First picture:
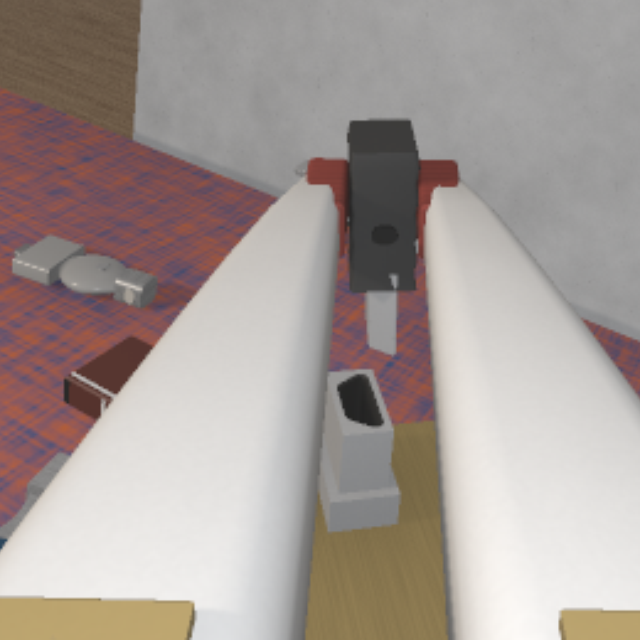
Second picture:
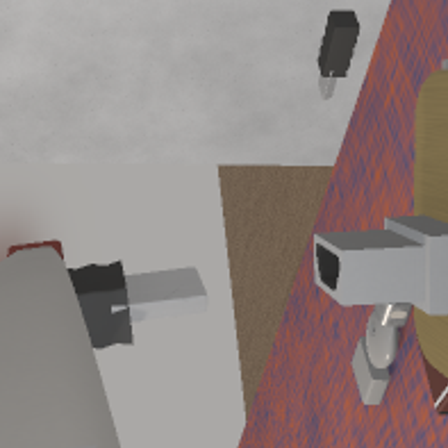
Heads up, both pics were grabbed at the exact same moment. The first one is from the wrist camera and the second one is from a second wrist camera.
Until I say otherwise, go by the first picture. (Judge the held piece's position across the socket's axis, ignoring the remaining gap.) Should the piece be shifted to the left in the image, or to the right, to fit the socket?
It should be shifted to the left.

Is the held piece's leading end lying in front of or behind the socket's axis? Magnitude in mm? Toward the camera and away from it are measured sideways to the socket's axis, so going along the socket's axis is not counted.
In front, 11.7 mm

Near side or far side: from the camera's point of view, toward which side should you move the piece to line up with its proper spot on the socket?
Far side

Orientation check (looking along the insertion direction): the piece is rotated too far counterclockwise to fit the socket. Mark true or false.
False

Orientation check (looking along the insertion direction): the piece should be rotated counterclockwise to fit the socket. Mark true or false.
True

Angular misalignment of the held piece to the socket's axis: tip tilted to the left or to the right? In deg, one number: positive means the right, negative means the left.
4

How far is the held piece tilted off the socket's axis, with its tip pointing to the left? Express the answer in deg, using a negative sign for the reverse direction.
-4

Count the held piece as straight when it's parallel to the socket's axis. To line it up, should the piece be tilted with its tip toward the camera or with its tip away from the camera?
Tilt it 2° with its tip toward the camera.

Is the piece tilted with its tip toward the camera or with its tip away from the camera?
It's tilted 2° with its tip away from the camera.
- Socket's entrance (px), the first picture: (358, 400)
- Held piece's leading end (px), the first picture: (380, 332)
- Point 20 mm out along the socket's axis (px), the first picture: (365, 315)
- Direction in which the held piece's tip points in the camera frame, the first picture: [-0.01, 0.91, 0.40]
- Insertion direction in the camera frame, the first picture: [-0.07, 0.92, 0.38]
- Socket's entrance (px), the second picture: (327, 267)
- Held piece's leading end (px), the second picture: (202, 291)
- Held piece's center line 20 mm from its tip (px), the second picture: (89, 306)
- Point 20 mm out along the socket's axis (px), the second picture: (219, 273)
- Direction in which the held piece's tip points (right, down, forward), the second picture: [0.99, -0.13, -0.08]
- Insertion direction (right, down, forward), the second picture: [0.99, -0.06, -0.08]
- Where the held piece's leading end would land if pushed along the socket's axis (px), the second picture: (346, 283)
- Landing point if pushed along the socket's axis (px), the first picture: (369, 442)
